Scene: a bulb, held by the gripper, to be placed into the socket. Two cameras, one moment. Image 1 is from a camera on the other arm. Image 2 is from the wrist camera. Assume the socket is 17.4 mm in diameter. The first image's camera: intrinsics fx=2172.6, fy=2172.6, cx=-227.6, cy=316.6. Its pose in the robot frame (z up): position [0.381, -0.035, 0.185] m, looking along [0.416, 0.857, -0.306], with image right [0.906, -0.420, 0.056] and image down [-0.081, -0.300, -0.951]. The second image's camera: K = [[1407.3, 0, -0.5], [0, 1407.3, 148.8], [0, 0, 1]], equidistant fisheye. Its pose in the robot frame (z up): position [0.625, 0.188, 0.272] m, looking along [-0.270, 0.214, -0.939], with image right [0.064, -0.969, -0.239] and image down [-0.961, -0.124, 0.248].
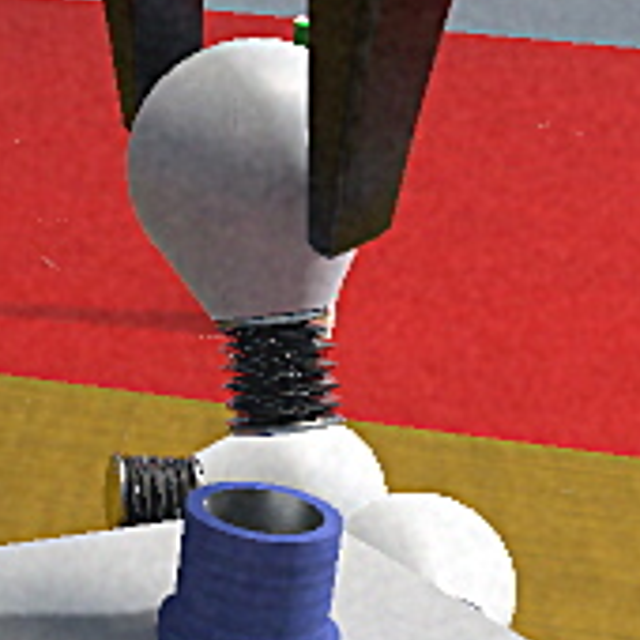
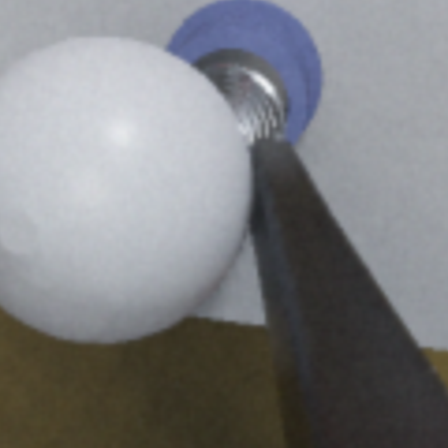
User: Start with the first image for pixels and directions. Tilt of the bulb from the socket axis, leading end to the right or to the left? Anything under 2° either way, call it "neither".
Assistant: Right
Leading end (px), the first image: (286, 429)
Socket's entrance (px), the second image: (231, 104)
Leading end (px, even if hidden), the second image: (234, 121)
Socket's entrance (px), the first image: (264, 510)
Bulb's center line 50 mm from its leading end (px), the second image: (48, 216)
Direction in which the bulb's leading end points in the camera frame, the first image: [0.13, 0.99, 0.01]
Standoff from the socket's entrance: 13 mm
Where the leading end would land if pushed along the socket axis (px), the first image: (274, 513)
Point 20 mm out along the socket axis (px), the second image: (220, 136)
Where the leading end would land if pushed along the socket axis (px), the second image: (241, 100)
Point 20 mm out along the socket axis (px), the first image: (281, 382)
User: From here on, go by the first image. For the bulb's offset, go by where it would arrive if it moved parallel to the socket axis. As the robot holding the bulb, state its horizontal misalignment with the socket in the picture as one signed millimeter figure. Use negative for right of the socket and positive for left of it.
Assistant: -2 mm
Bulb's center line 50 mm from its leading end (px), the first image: (243, 85)
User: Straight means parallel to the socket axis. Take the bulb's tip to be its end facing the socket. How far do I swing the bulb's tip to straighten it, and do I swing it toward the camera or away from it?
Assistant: 14°, away from the camera
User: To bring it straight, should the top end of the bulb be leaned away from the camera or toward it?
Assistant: Lean it 14 degrees toward the camera.
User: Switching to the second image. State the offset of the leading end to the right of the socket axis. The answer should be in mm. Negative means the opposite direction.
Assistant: 1
